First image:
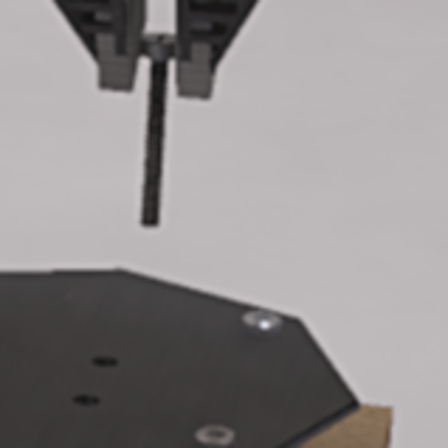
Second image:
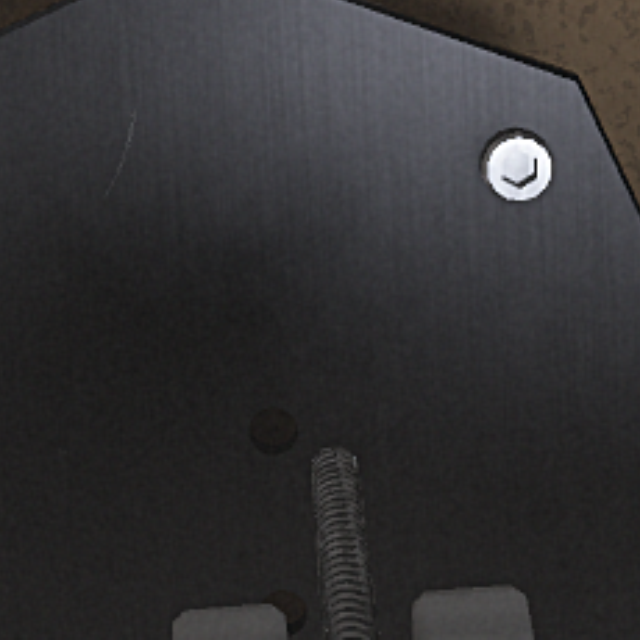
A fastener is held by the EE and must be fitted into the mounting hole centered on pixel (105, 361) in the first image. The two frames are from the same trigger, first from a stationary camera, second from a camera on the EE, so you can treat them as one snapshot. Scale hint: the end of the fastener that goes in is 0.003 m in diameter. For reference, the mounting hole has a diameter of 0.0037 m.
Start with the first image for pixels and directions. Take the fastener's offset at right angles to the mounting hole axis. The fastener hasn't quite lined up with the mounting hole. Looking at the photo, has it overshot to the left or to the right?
It has overshot to the right.
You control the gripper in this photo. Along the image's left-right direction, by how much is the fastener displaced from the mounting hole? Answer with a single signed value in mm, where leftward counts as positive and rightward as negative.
-5.0 mm
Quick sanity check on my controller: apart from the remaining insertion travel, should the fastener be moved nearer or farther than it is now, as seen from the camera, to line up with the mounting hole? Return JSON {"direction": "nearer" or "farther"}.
{"direction": "nearer"}
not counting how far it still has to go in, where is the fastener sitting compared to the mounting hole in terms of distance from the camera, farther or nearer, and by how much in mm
farther, 6.0 mm
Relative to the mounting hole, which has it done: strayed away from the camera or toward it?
away
